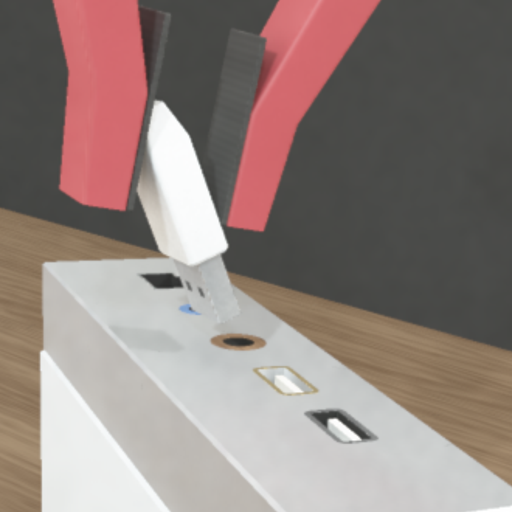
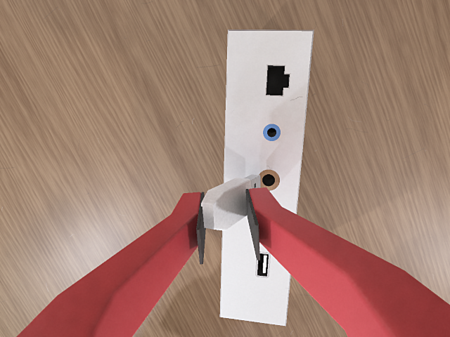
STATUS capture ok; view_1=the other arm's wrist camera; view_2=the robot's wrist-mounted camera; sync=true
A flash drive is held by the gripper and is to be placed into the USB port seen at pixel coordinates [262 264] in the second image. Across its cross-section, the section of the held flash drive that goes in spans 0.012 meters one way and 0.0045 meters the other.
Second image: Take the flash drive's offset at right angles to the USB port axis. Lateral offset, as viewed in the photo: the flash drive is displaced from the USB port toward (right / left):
Left
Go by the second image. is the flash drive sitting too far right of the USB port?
no
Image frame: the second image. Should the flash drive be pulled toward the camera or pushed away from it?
pushed
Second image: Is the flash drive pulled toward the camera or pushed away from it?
pulled
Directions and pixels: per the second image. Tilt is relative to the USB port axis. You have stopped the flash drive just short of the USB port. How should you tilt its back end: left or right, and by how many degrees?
Right, 21.8°
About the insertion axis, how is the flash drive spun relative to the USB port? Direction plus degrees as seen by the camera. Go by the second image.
CCW 5.3°
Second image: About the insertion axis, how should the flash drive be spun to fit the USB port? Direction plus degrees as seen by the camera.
CW 5.3°
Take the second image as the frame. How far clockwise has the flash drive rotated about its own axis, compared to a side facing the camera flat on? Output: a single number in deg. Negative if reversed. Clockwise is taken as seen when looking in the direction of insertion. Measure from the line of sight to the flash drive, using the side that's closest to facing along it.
+32.2
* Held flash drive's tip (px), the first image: (216, 312)
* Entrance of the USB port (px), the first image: (340, 425)
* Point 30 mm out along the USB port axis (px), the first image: (354, 233)
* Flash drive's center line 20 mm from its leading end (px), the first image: (178, 208)
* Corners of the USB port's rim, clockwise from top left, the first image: (309, 413), (337, 410), (372, 438), (343, 441)
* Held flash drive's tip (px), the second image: (256, 187)
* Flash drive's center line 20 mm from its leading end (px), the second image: (234, 200)
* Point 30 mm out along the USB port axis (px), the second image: (260, 306)
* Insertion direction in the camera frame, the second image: [0.15, -0.25, 0.95]
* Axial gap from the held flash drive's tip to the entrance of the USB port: 6.5 mm
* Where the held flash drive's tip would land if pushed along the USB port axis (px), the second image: (257, 183)
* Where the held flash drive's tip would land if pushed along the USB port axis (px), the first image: (215, 347)
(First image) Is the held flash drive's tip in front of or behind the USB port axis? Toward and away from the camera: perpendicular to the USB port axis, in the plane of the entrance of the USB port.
Behind
